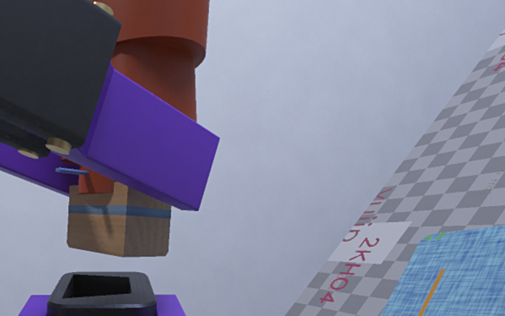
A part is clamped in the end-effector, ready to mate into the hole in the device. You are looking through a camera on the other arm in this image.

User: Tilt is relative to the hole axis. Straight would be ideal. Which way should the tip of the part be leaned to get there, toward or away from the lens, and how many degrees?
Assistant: Away from the lens, 5°
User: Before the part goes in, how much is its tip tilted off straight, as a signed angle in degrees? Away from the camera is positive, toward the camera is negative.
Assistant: -5°
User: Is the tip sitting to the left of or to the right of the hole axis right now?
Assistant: right
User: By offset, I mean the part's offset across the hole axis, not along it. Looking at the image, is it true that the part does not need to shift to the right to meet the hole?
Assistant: Yes
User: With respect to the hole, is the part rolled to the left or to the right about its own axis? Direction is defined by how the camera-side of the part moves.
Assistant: right
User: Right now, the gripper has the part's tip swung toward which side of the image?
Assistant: Left
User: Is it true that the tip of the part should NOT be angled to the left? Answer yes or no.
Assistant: yes
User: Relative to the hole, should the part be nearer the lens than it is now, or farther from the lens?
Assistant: Farther
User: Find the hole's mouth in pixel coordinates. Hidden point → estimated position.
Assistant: (99, 284)
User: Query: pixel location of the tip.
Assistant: (119, 252)
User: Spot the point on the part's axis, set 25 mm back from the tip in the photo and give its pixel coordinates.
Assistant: (124, 174)
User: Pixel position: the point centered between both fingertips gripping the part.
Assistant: (141, 176)
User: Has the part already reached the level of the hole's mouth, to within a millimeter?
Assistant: no
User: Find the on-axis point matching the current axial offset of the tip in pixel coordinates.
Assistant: (99, 251)
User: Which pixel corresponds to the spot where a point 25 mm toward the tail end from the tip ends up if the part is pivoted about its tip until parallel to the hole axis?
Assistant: (119, 173)
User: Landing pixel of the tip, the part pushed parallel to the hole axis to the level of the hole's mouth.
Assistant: (119, 286)
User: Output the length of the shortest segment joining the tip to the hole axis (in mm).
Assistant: 7.1
